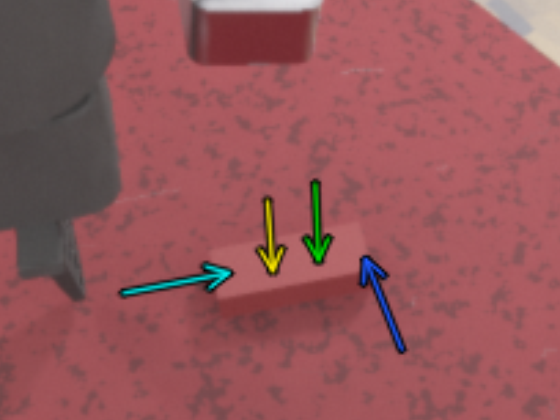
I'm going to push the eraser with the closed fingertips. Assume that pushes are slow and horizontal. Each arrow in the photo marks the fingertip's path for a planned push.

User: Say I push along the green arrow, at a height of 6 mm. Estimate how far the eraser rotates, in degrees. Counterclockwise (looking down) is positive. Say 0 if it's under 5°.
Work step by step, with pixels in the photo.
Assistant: The push goes from (315, 183) to (318, 260).
In the photo, it goes mostly down.
The center of mass is at (291, 269).
The push's line passes right of the center of mass.
Pushing down, right of the center of mass, turns it clockwise.
Answer: -25
